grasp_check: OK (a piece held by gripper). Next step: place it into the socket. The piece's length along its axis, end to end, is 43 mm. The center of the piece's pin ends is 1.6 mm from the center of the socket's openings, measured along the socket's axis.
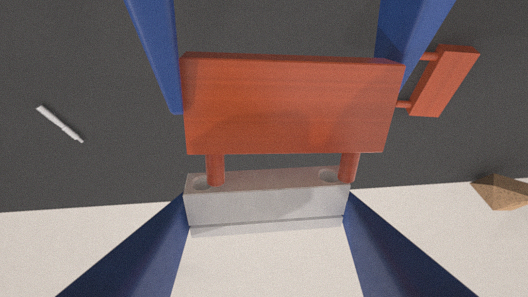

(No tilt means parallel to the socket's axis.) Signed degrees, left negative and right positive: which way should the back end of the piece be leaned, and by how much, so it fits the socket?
-2°
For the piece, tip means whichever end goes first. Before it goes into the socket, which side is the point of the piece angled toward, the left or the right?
It's angled toward the left.
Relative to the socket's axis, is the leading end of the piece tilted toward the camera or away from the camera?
toward
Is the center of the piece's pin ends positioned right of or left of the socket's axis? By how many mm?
right, 5.7 mm
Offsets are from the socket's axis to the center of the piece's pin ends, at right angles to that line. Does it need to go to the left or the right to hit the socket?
left
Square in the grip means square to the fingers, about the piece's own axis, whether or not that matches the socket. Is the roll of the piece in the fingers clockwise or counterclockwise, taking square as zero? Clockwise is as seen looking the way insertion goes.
clockwise
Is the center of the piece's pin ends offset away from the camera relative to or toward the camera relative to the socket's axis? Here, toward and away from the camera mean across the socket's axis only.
toward
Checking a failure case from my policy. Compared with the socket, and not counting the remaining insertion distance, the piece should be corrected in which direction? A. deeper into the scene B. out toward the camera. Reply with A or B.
A
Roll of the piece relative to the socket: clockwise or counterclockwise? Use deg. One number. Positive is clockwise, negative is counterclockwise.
-1
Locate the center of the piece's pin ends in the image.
(282, 181)
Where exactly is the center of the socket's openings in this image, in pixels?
(267, 178)
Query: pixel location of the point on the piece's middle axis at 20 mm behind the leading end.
(287, 129)
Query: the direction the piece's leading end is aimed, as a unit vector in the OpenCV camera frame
[-0.05, 0.89, 0.45]
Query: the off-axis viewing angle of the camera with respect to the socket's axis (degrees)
51°
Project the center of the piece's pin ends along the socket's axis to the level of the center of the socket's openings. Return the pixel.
(282, 184)
